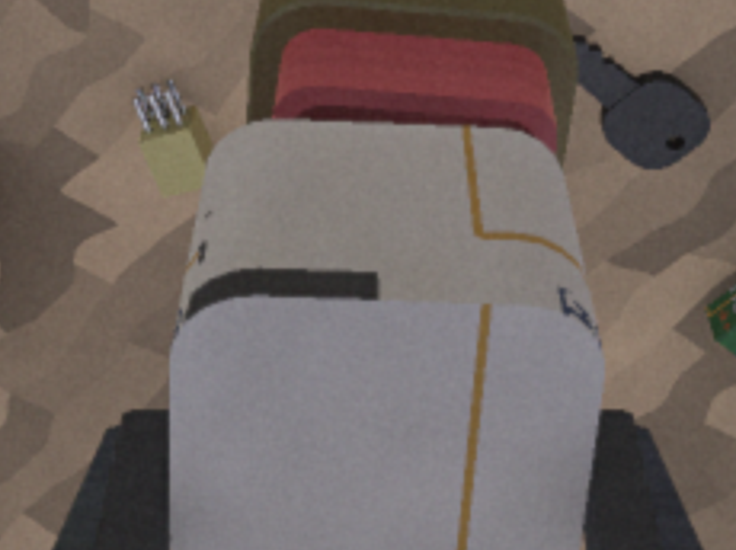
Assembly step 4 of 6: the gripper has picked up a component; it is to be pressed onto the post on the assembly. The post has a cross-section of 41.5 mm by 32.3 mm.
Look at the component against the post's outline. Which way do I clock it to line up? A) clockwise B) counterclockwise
A

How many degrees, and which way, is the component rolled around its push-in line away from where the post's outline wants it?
2° counterclockwise.

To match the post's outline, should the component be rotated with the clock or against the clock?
with

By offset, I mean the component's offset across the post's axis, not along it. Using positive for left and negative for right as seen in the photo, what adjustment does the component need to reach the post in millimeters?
-3 mm

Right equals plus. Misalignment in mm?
-3 mm

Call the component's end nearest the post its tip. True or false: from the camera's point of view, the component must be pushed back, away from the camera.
True

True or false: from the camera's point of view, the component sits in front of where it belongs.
True

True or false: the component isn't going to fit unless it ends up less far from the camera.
False

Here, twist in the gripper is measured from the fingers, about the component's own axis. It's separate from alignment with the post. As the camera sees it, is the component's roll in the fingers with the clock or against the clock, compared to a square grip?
with the clock
